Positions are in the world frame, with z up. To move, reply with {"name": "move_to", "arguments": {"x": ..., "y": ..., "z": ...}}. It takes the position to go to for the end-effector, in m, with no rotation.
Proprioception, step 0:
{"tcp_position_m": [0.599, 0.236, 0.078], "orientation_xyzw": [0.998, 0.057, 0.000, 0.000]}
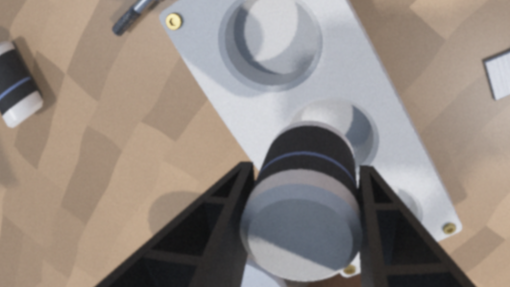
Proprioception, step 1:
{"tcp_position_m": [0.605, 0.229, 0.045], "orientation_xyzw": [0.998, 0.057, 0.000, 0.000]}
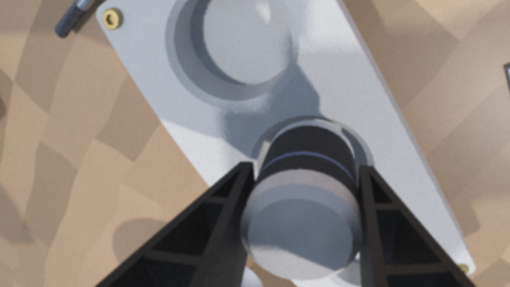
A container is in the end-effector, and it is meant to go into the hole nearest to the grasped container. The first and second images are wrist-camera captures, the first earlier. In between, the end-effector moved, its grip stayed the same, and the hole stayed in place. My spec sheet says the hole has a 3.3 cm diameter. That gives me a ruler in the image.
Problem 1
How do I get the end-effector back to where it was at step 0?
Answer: {"name": "move_to", "arguments": {"x": 0.599, "y": 0.236, "z": 0.078}}
